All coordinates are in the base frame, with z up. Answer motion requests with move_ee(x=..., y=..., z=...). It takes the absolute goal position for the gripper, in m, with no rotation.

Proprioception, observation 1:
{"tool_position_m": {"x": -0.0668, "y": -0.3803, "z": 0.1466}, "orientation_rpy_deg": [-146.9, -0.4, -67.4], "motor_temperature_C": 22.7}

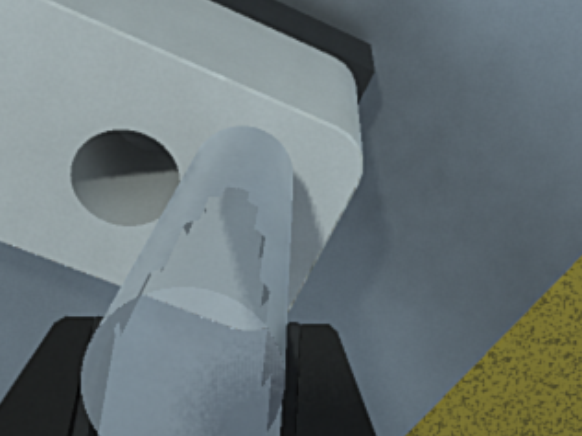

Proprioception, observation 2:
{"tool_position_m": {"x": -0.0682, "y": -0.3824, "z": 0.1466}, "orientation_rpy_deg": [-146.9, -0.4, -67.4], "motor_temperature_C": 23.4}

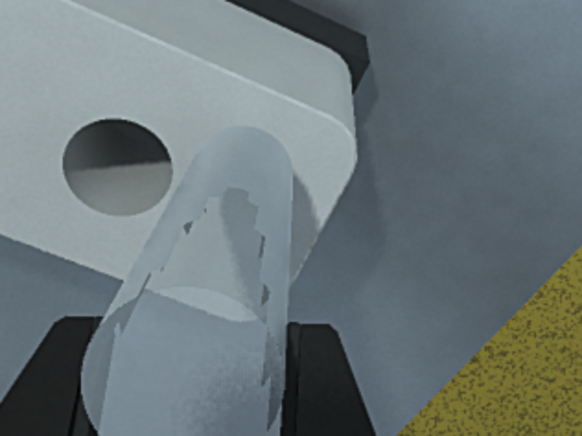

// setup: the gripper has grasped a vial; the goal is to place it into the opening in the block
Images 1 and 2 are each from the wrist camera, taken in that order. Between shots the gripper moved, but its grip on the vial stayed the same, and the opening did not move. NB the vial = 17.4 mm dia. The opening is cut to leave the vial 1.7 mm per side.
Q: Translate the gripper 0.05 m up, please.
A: move_ee(x=-0.0682, y=-0.3824, z=0.1966)
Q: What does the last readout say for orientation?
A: [-146.9, -0.4, -67.4]
